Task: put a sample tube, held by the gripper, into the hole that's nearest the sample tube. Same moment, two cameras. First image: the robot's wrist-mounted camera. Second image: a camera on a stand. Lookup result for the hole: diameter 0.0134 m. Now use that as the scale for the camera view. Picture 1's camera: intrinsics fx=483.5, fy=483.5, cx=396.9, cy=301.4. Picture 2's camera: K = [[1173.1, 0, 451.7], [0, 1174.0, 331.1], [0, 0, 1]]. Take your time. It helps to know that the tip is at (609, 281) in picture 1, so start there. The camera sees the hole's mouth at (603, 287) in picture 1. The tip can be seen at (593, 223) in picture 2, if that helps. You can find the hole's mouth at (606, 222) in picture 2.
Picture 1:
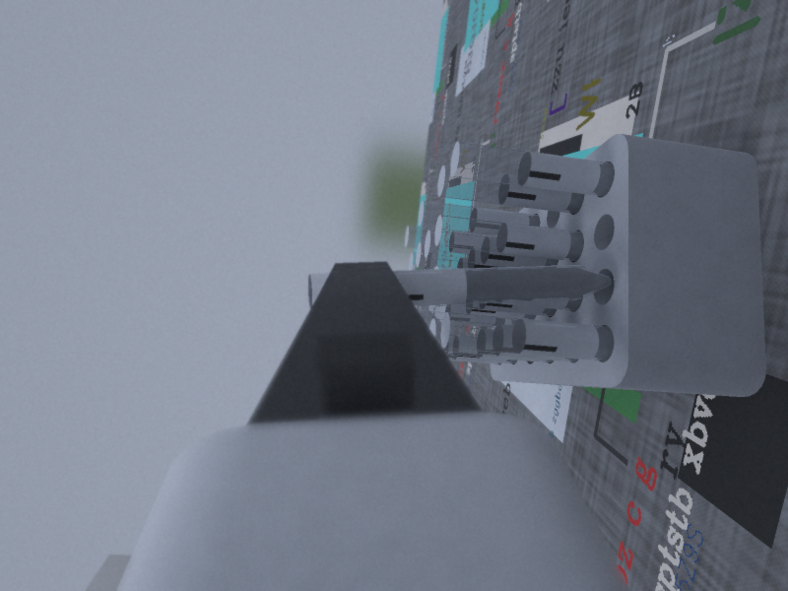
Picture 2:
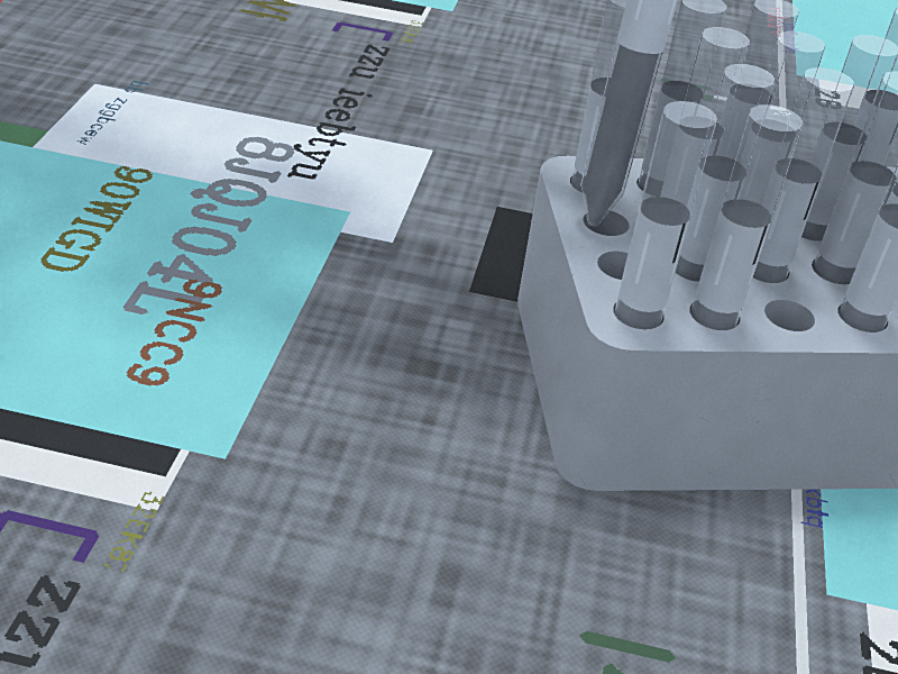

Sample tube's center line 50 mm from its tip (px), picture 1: (471, 286)
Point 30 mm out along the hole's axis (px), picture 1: (525, 278)
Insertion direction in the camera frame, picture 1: [0.99, 0.09, 0.14]
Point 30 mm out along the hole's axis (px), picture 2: (626, 130)
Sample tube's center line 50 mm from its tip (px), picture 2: (637, 55)
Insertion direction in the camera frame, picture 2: [-0.10, 0.77, 0.63]
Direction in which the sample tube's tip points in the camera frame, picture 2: [-0.17, 0.84, 0.52]
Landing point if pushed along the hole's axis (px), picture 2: (592, 224)
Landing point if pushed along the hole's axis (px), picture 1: (610, 281)
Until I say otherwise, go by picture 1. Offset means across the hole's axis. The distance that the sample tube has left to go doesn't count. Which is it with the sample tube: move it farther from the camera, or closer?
Move it farther from the camera, 3.8 mm.
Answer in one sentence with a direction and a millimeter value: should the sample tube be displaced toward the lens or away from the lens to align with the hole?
It should be displaced 3.8 mm away from the lens.
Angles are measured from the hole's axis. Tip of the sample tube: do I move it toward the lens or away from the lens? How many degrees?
Away from the lens, 3°
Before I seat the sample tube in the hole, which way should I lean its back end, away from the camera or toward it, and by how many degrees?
Toward the camera, by 3 degrees.
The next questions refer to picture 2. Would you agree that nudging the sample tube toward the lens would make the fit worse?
Yes
